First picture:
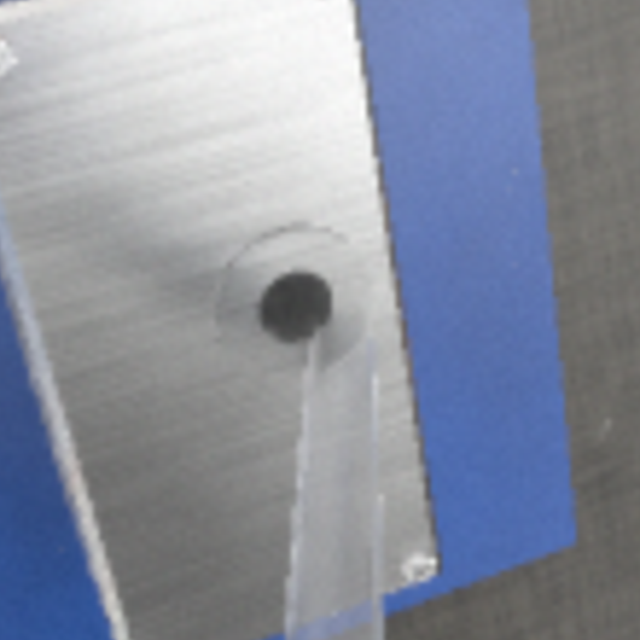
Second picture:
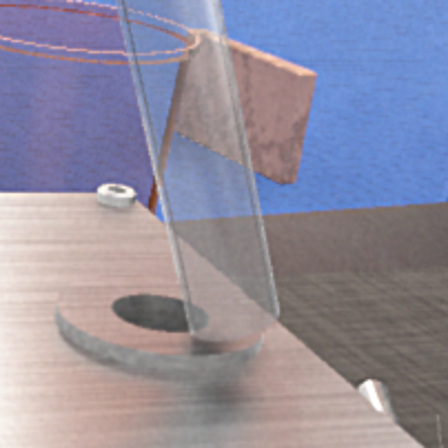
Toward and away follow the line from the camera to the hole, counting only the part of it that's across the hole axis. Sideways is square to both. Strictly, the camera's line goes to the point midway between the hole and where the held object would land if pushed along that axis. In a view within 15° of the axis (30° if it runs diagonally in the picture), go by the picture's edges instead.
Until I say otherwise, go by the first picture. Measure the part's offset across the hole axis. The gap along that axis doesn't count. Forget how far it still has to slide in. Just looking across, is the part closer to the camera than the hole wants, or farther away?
farther away

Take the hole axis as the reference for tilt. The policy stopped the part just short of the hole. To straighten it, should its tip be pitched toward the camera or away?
Its tip should be pitched toward the camera.

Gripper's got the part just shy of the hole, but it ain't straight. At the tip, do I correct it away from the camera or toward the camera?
Toward

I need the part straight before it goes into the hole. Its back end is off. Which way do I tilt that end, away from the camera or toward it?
Away from the camera.

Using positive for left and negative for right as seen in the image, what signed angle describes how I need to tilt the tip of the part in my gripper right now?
16°

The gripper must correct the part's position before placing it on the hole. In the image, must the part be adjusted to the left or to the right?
To the left
